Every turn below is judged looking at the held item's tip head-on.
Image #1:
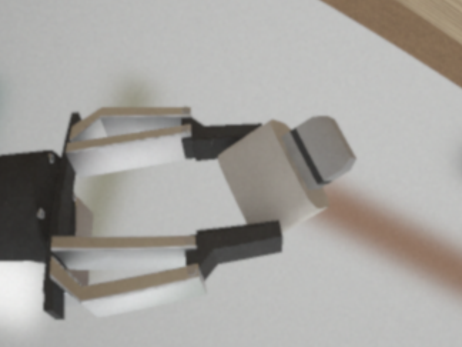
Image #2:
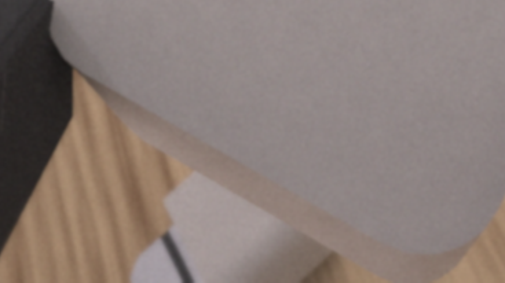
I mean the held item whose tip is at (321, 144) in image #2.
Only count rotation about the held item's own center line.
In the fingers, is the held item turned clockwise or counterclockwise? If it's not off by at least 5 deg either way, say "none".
counterclockwise
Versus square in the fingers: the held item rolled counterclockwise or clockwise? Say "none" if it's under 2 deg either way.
counterclockwise
